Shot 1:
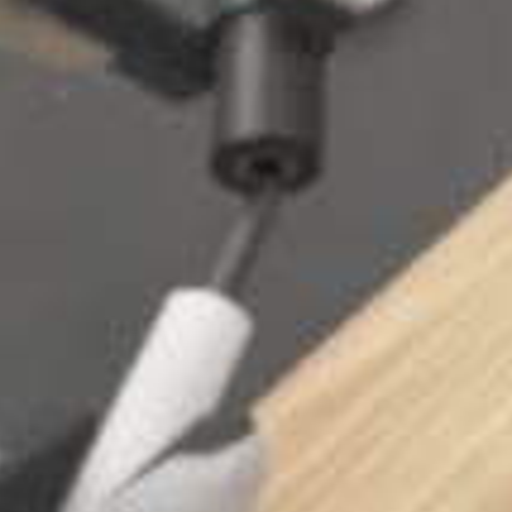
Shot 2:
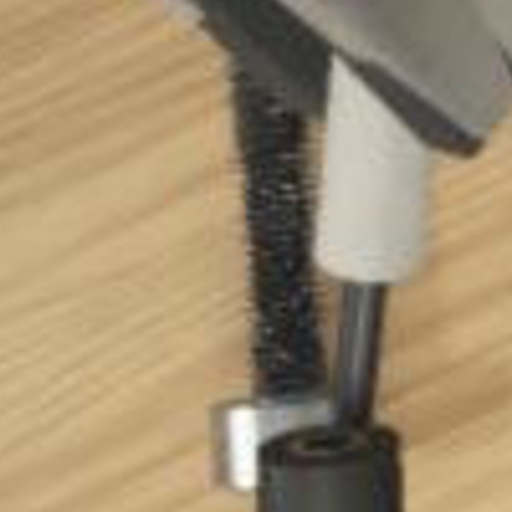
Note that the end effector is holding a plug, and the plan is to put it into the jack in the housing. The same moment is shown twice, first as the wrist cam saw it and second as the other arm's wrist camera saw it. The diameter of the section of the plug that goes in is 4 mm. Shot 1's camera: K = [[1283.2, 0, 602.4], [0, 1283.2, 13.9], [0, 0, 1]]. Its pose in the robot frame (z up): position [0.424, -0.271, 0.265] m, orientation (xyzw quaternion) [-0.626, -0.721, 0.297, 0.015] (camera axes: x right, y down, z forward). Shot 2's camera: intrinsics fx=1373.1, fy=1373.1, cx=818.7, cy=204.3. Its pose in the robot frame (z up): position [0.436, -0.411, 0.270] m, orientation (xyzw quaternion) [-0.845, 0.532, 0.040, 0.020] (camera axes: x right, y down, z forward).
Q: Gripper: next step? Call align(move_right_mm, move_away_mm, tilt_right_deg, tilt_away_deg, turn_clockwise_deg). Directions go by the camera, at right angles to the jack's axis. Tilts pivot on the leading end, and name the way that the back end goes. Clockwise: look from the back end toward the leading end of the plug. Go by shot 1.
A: align(-0.5, -2.8, 19, 3, 0)
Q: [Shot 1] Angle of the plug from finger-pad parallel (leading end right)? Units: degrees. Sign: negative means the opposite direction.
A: 9.2
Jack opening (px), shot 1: (266, 167)
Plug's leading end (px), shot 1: (270, 190)
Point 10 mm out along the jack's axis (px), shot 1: (263, 240)
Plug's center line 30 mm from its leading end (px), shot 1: (162, 413)
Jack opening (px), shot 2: (328, 443)
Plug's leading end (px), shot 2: (351, 420)
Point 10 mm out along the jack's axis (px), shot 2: (322, 341)
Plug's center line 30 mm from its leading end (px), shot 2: (381, 137)
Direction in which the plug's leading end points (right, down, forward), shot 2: [-0.22, 0.89, 0.39]
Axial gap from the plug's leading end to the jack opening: 0.0015 m
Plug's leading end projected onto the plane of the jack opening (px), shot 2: (352, 435)
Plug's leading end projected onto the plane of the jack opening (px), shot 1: (270, 180)
